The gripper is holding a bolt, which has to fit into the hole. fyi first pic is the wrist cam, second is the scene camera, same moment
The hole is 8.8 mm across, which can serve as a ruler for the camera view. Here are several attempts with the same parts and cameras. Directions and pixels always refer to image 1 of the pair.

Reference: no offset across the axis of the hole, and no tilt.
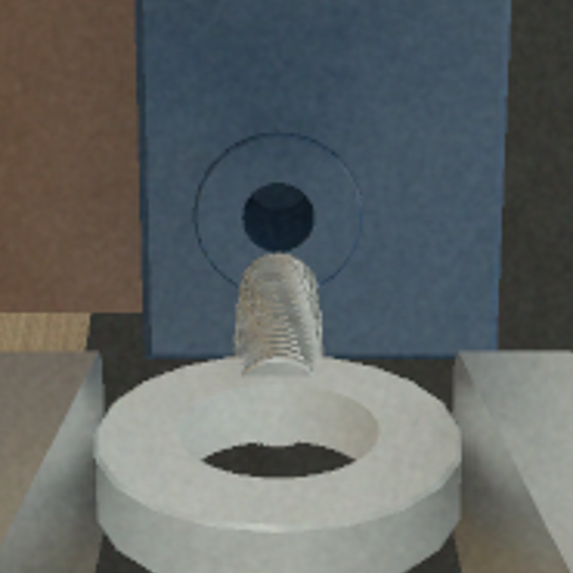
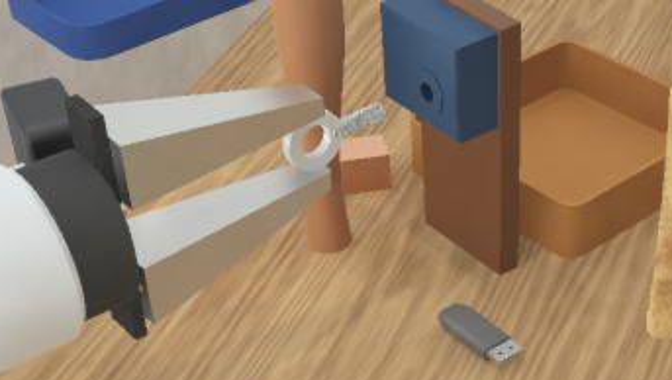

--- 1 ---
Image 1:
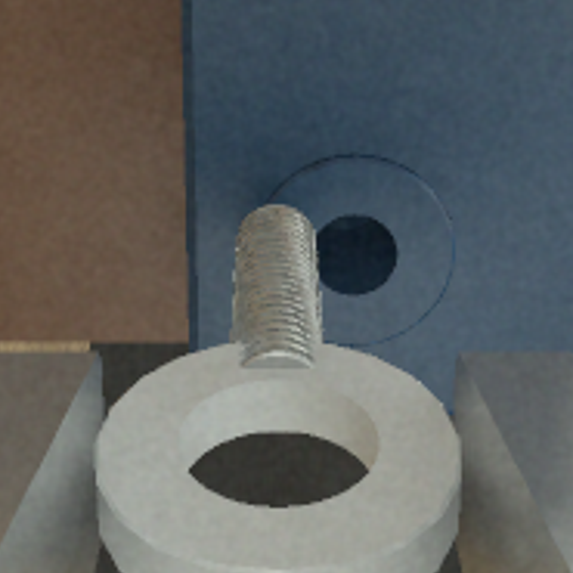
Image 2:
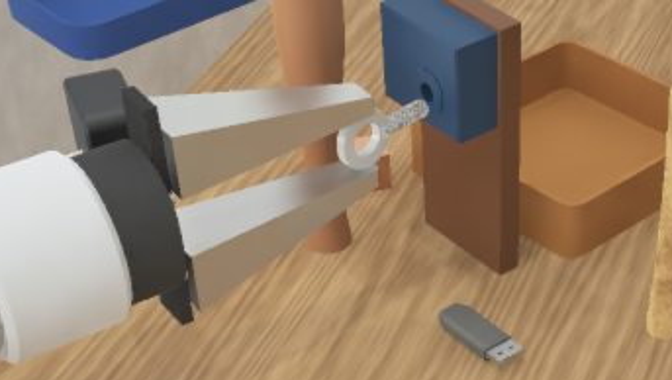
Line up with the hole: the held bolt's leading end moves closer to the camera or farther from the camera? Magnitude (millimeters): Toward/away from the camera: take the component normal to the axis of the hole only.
2.8 mm farther

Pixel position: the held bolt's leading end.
[276, 237]

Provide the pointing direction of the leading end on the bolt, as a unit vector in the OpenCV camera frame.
[-0.01, -0.38, 0.92]

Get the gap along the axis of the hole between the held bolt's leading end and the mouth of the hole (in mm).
0.7
